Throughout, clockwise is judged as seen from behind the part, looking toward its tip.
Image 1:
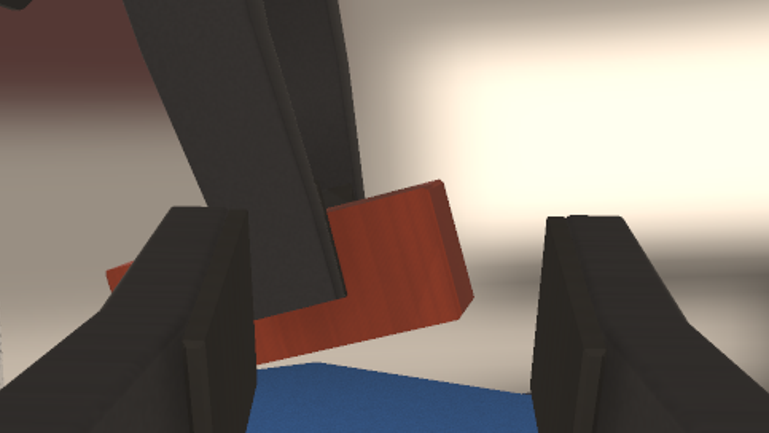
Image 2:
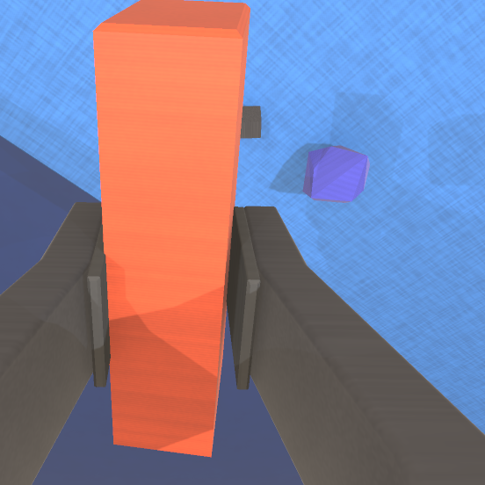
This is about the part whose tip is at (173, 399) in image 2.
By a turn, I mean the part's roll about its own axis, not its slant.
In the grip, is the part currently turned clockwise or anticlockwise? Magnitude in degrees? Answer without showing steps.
Clockwise, 8.0°
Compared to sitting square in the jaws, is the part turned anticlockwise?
No
